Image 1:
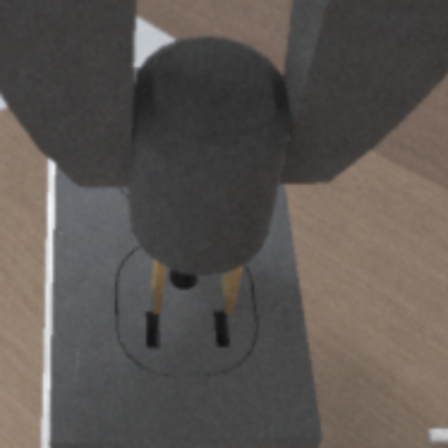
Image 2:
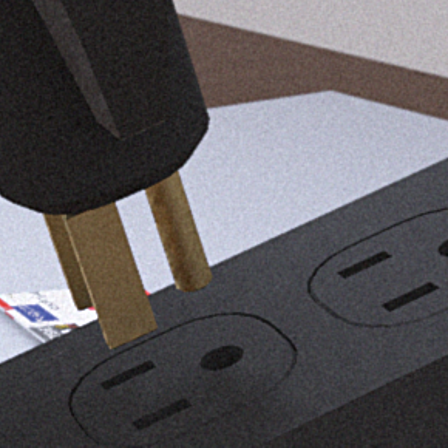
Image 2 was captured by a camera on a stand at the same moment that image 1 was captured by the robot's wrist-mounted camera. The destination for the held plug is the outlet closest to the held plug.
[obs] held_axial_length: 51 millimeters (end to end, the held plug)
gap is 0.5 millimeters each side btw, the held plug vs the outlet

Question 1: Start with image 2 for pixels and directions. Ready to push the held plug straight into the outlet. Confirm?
Yes. It's lined up and straight, so guide it straight in.
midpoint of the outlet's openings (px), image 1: (185, 304)
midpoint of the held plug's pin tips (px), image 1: (190, 273)
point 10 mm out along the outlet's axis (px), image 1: (188, 275)
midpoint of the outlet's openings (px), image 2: (180, 377)
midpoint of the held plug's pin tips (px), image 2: (153, 303)
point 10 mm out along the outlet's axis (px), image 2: (156, 309)
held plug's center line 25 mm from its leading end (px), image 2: (93, 125)
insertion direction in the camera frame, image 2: [0.32, 0.89, 0.31]
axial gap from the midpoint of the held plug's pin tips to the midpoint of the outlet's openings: 11 mm
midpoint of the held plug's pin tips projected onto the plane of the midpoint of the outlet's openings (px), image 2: (179, 378)
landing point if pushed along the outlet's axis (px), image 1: (186, 305)
